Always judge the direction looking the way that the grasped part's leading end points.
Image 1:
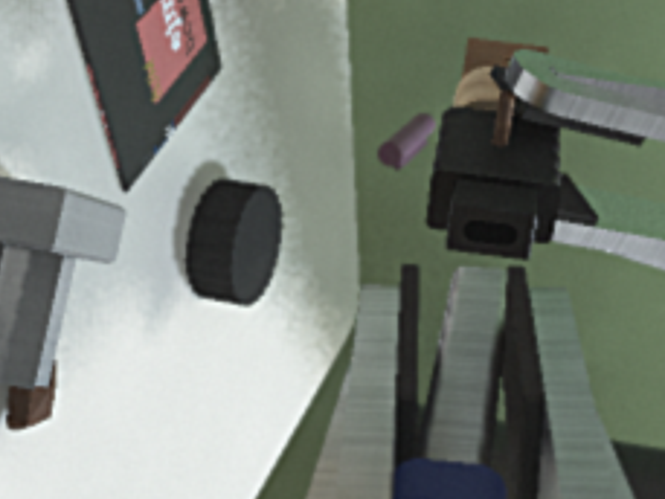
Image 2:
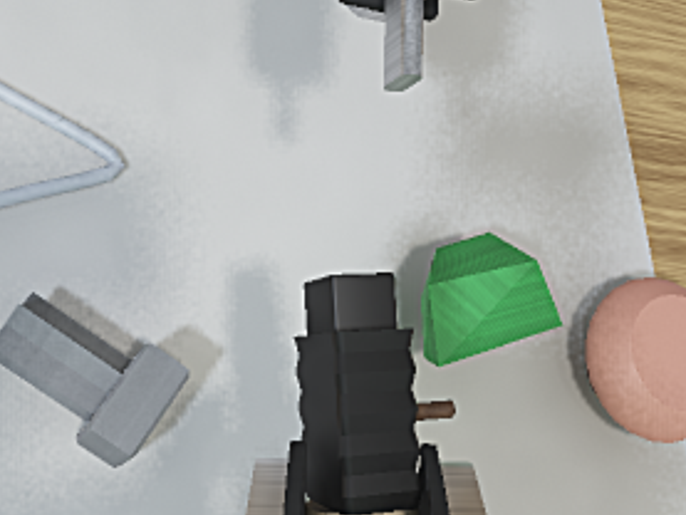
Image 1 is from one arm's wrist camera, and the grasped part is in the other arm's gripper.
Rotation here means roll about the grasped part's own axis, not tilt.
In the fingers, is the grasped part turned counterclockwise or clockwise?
clockwise
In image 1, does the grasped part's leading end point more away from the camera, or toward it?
toward
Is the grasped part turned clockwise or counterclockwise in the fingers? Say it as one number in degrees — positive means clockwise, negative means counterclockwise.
17
